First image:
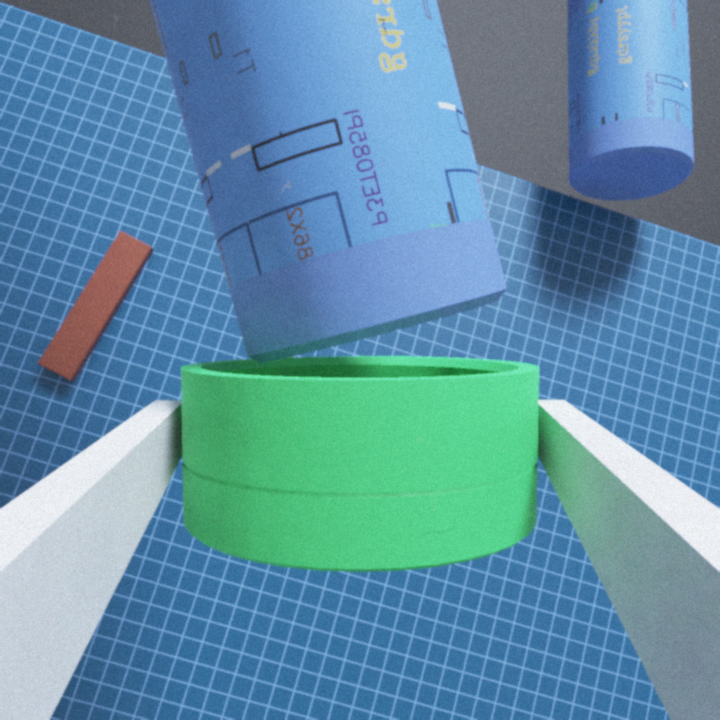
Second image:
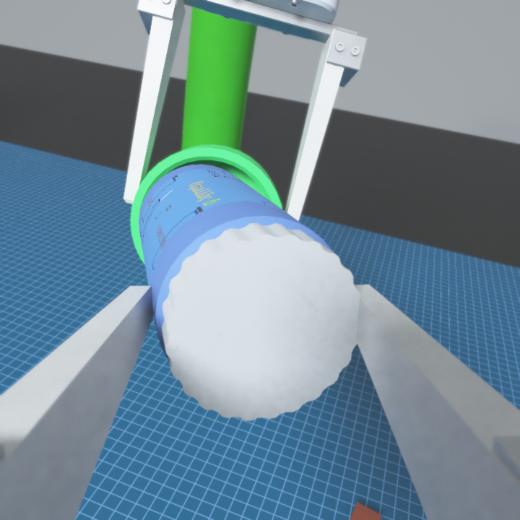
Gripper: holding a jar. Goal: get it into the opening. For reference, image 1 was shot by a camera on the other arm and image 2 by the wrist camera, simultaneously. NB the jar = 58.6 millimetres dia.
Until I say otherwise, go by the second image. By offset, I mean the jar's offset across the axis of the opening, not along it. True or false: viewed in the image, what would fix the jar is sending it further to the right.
True
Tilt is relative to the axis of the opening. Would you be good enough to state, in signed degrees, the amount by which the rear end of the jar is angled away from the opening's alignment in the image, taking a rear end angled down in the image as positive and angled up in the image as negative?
+3°
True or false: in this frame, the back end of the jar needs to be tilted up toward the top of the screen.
True
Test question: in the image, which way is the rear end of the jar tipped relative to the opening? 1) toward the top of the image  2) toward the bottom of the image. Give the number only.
2
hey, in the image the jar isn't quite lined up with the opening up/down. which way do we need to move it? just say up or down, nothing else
down
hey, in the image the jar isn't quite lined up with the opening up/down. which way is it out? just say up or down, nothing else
up
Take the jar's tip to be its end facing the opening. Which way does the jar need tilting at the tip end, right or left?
Right
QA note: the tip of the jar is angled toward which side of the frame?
Left
